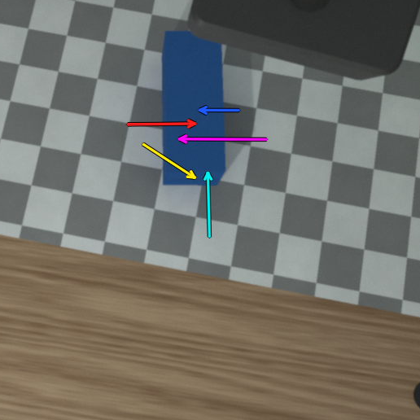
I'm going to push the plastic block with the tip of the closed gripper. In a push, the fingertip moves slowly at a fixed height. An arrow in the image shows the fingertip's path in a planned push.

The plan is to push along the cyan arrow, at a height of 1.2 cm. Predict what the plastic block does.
It slides along with almost no turn.
